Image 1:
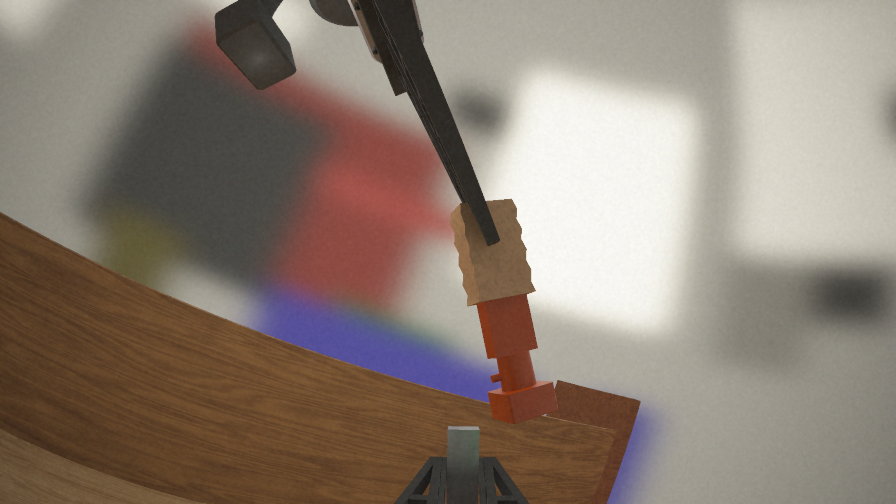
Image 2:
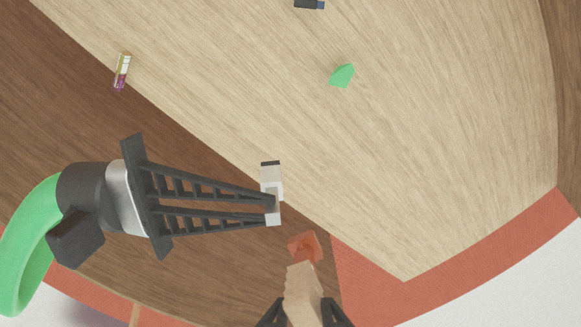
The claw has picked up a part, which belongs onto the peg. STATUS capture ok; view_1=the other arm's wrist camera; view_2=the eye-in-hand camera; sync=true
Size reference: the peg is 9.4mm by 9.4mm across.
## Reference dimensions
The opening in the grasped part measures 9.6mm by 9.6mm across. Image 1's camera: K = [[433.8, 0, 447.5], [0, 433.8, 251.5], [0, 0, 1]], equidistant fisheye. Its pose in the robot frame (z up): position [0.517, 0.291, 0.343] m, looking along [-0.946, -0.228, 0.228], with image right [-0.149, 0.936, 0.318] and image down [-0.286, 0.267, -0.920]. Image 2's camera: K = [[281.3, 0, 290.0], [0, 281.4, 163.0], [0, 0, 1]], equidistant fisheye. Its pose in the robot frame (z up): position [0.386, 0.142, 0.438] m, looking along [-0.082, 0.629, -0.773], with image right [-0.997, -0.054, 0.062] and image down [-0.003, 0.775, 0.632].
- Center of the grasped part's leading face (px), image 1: (524, 414)
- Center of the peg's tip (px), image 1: (463, 428)
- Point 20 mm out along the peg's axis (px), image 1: (464, 364)
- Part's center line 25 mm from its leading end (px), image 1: (511, 346)
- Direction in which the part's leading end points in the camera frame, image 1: [0.19, 0.96, -0.19]
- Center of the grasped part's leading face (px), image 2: (305, 244)
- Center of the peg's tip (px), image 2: (273, 219)
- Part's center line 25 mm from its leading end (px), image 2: (305, 263)
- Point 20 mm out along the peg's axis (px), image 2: (273, 238)
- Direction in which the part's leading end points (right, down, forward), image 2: [0.05, -0.17, 0.98]
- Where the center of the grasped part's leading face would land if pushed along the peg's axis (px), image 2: (304, 242)
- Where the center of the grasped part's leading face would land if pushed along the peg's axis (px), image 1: (524, 421)

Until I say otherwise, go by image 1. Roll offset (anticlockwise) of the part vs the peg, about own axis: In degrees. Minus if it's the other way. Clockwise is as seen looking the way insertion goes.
18.4

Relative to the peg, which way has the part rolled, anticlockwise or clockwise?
Anticlockwise

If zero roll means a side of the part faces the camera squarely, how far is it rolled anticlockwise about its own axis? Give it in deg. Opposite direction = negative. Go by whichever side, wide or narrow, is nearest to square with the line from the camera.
24.6

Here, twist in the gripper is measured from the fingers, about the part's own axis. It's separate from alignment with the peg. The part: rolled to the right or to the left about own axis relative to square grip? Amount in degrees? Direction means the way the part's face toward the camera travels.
22.0° right

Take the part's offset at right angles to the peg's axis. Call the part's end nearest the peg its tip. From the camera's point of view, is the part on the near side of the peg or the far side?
The far side.

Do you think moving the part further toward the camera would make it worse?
No

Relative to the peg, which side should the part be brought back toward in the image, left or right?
Left

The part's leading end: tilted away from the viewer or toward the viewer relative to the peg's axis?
Away

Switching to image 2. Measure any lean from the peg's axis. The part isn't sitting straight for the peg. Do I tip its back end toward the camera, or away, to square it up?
Away

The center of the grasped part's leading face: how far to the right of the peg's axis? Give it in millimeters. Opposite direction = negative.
19

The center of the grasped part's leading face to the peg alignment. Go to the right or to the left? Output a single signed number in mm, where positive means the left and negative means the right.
19
